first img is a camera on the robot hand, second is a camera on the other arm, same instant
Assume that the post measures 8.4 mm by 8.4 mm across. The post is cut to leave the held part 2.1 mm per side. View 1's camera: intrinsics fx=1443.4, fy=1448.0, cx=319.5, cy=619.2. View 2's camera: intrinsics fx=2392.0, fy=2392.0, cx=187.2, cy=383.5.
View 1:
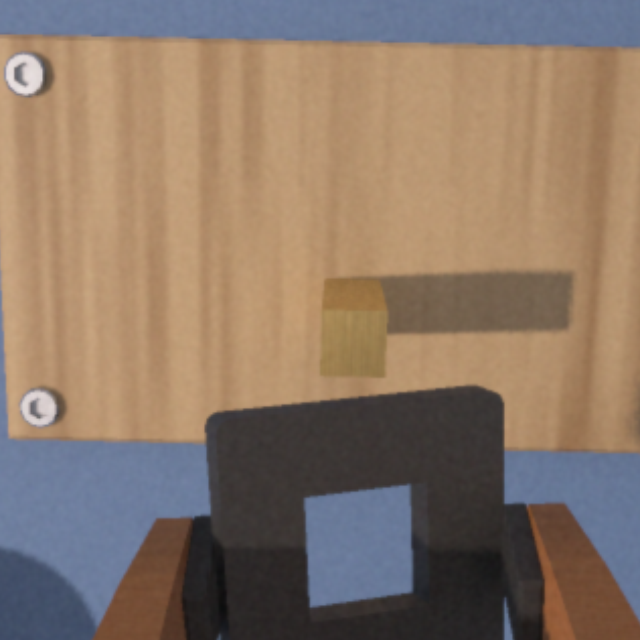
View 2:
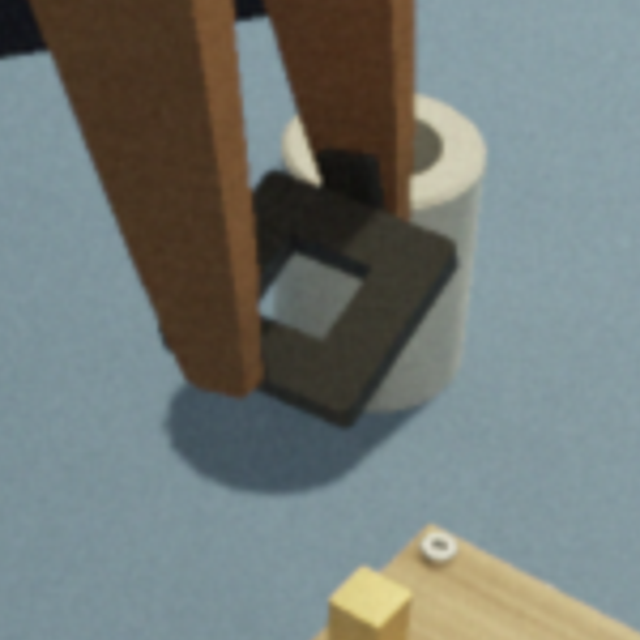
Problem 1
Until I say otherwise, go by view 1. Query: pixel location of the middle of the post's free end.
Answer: (353, 344)
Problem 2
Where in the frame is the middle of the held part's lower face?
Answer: (353, 541)
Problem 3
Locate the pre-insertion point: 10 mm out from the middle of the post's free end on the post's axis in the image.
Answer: (354, 355)
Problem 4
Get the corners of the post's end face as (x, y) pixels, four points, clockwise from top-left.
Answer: (321, 309), (387, 311), (385, 377), (320, 376)
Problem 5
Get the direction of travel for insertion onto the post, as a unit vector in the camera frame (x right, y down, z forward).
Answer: [0.01, -0.32, 0.95]
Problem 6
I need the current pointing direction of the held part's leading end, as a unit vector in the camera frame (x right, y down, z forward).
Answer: [-0.32, -0.30, 0.90]
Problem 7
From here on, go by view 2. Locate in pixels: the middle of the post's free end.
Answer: (370, 596)
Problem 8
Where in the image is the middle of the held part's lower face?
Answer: (310, 305)
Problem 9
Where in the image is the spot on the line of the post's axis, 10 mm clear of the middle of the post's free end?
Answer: (375, 545)
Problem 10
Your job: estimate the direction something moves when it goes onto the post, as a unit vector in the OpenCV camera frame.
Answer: [-0.01, 0.75, 0.66]
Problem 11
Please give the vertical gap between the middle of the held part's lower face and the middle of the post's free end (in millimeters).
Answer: 46 mm
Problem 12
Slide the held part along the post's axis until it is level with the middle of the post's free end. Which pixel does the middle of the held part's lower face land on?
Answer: (295, 554)
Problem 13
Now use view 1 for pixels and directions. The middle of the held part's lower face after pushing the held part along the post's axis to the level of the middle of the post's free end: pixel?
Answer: (350, 445)
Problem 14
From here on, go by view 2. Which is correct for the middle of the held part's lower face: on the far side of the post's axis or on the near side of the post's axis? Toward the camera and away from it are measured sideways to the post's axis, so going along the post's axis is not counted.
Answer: far side
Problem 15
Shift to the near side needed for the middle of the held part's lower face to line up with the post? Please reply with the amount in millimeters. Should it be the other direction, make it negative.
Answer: 7
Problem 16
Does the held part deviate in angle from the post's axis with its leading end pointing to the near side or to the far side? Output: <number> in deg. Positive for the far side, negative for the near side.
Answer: 17
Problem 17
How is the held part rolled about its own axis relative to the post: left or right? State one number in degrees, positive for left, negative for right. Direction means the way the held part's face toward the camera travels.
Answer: -4
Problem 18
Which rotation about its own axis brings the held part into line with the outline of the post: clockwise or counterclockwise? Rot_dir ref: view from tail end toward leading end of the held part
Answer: clockwise
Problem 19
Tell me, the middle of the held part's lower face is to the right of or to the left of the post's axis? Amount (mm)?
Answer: left, 11 mm
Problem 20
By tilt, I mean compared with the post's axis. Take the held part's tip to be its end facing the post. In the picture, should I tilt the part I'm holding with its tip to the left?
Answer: Yes
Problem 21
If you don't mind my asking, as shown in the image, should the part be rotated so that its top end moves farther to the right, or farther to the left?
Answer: Its top end should move 9° farther to the right.
